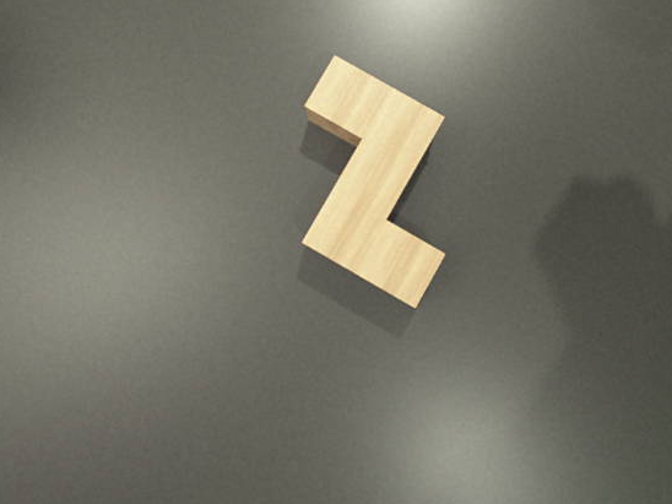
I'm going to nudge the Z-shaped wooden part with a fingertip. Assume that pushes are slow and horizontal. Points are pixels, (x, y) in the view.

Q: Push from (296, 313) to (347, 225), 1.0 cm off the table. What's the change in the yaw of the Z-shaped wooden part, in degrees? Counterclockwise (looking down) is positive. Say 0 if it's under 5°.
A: 0
